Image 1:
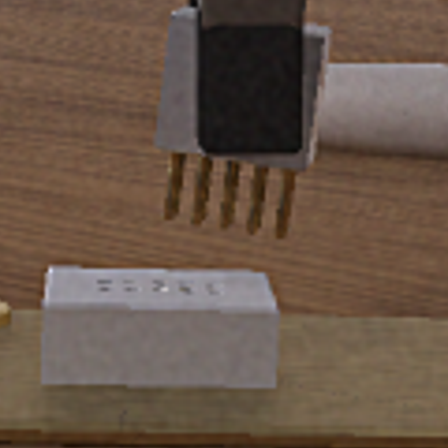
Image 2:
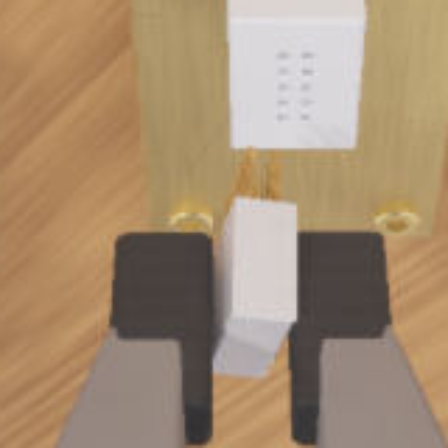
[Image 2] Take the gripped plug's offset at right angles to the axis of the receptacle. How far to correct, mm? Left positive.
-5 mm

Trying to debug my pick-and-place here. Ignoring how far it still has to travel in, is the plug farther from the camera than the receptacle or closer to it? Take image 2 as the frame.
Farther

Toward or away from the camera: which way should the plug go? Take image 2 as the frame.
Toward the camera

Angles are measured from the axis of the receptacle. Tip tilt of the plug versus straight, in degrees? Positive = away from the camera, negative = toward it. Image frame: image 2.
-5°

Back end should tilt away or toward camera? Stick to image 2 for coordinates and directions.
toward

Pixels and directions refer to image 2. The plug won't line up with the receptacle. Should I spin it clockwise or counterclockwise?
Spin it 12° counterclockwise.

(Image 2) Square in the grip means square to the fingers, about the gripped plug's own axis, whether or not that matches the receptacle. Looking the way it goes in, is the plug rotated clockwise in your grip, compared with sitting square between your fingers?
Yes

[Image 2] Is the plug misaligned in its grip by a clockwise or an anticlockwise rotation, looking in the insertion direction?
Clockwise

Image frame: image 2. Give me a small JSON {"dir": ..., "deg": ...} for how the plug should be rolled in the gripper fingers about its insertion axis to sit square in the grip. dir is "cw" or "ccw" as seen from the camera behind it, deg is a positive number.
{"dir": "ccw", "deg": 12}
